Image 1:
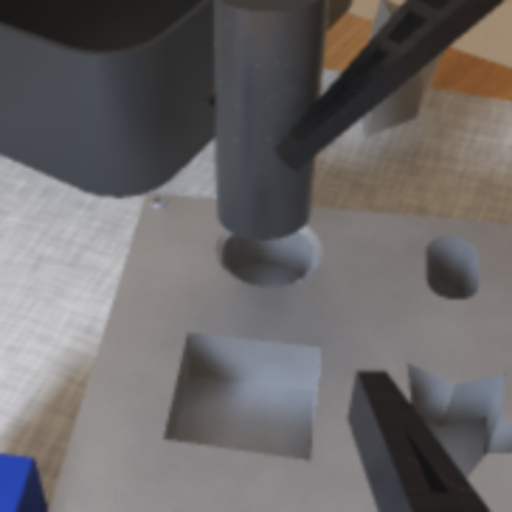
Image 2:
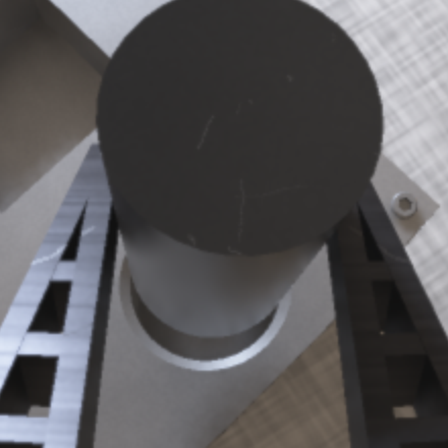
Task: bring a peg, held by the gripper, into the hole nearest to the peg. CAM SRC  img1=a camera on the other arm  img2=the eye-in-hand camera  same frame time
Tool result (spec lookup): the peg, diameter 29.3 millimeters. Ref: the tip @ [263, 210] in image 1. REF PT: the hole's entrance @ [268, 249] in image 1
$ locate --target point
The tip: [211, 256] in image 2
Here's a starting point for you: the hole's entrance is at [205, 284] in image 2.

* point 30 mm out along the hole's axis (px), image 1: [273, 177]
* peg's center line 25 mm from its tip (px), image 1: [265, 142]
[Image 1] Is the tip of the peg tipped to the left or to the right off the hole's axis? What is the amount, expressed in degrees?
1.3° right
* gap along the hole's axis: 17.0 mm
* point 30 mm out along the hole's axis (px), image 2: [202, 251]
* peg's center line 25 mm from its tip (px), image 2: [218, 223]
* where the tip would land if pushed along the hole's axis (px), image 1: [261, 249]
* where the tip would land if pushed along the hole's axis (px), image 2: [212, 274]
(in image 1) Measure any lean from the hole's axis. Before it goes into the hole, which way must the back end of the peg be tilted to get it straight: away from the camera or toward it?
The back end must be tilted 2.9° toward the camera.
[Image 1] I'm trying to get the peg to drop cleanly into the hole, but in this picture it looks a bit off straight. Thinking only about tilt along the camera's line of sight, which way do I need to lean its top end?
Toward the camera
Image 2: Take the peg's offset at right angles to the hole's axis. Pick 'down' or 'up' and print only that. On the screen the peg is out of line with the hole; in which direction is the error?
up
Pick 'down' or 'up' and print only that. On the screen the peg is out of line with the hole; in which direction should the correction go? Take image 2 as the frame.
down
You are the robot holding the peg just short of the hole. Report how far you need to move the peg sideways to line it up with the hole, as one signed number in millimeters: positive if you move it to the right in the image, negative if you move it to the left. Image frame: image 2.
-1.3 mm
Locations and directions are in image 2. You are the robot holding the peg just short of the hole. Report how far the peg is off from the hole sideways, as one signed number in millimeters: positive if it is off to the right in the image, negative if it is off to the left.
+1.3 mm
